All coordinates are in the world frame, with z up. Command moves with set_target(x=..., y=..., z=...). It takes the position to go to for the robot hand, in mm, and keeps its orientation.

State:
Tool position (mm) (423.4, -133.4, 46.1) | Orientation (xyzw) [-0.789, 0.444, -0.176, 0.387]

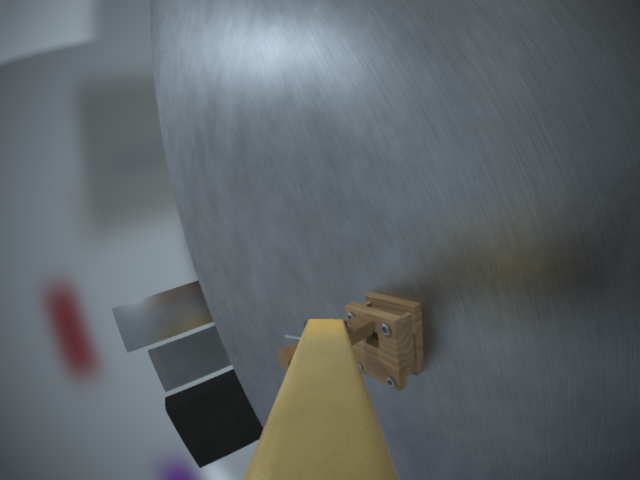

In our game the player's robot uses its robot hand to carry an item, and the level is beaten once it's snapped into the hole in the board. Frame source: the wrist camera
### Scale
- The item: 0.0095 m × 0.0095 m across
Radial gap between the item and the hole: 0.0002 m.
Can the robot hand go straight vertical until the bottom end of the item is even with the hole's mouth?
set_target(x=423.4, y=-133.4, z=45.6)

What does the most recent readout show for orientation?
[-0.789, 0.444, -0.176, 0.387]

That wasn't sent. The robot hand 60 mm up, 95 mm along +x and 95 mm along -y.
set_target(x=518.4, y=-228.4, z=106.1)
